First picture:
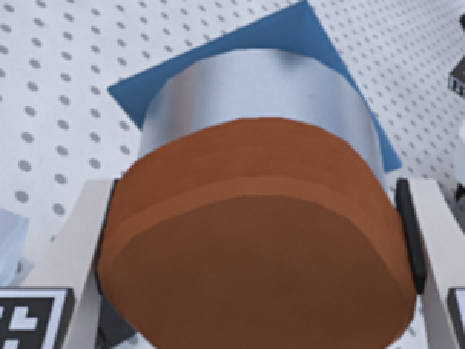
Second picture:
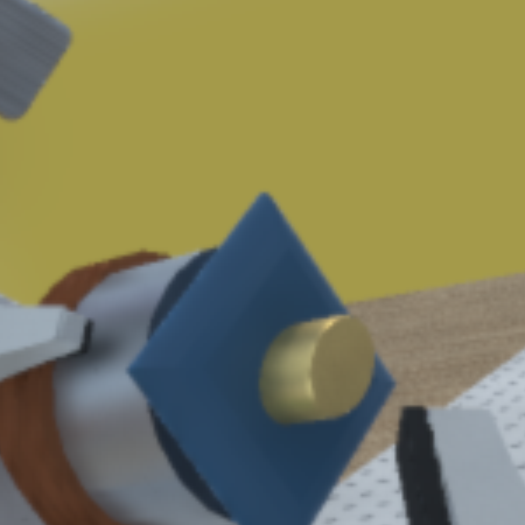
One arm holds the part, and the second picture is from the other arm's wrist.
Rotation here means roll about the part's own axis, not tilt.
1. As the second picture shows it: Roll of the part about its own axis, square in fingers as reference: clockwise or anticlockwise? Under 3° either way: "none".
clockwise
